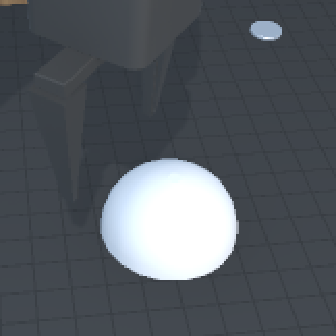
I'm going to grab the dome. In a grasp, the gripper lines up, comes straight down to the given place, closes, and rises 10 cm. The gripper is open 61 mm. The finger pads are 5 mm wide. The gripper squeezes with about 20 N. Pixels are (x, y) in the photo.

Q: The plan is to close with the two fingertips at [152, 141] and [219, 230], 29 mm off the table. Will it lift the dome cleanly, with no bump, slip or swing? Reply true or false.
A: false
